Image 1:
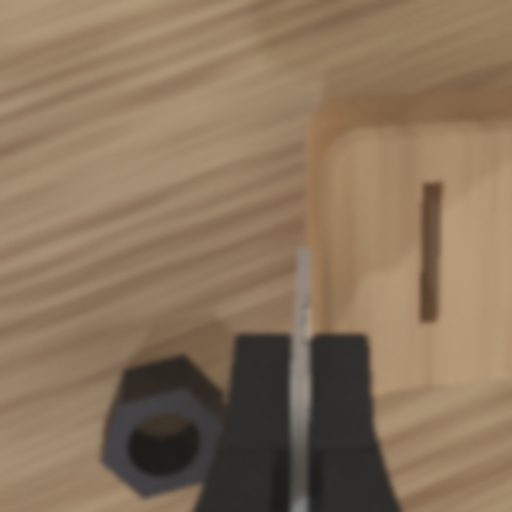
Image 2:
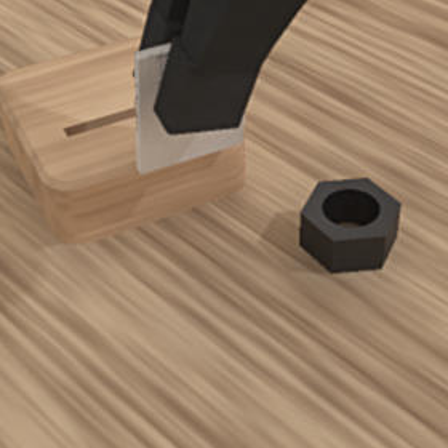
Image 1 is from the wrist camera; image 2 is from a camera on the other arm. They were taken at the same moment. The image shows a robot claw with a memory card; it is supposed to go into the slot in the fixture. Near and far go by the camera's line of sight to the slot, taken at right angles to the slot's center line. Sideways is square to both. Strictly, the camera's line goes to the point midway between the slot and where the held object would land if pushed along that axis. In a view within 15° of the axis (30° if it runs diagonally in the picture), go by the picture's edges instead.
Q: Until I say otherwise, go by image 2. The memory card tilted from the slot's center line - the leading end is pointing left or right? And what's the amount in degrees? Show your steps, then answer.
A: Leading end at [190, 156]
10 mm back along its center line: [191, 123]
If it were straight, that would be at [187, 118]
The difference has a component of 3.7 px right
At about 4.8 px/mm, that's 3.7 / 4.8 = 0.8 mm
Its rear end leans asin(0.8 / 10) = 5° that way, so its leading end points left
So: 5 degrees left

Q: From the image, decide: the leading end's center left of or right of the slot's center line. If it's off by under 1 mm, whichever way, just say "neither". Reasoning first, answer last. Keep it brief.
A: Leading end at [190, 156], slot at [118, 117]
Gap along the axis ≈ 0.6 mm
Pushed straight in, it lands at [190, 158]
Its miss has a component of 67.1 px right
Scale that way ≈ 4.5 px/mm
Offset = 67.1 / 4.5 = 14.9 mm
So: Right

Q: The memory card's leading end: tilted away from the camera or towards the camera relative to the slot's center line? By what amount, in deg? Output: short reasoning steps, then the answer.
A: If it were straight, the memory card would be seen about 52° from end-on
It's seen about 43° from end-on
Its rear end leans 52 - 43 = 9° towards the camera, so its leading end points away from the camera
So: 9 degrees away

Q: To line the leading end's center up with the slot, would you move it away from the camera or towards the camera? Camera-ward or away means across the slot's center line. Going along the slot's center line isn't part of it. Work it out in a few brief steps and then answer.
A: Image 2: leading end at [190, 156], slot at [118, 117]
Image 1: leading end at [304, 314], slot at [430, 253]
Let g be the gap along the axis, d the offset away from image 2's camera, and s the offset to the right in image 2
s ≈ 14.9 mm
In image 2 it looks -10.2 mm out along the axis: 0.81 g + 0.58 d - 0.02 s = -10.2
In image 1 it looks -22.9 mm across the axis (right is positive): 0.66 d - 0.75 s = -22.9
Solving: g = 0.5 mm, d = -17.8 mm
So: Away
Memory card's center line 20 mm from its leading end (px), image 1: [301, 397]
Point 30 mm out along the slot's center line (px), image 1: [498, 363]
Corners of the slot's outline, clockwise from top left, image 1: [422, 182], [442, 181], [439, 322], [418, 324]
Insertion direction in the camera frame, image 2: [0.01, 0.71, 0.70]
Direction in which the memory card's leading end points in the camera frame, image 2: [-0.09, 0.60, 0.80]
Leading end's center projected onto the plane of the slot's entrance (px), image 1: [304, 312]
